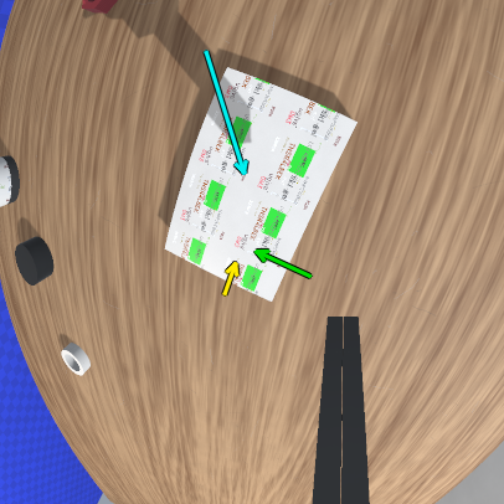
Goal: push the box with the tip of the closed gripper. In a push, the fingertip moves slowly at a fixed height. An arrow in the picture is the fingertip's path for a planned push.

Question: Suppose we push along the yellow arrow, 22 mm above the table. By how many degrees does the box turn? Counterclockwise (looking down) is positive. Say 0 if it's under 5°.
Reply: 0
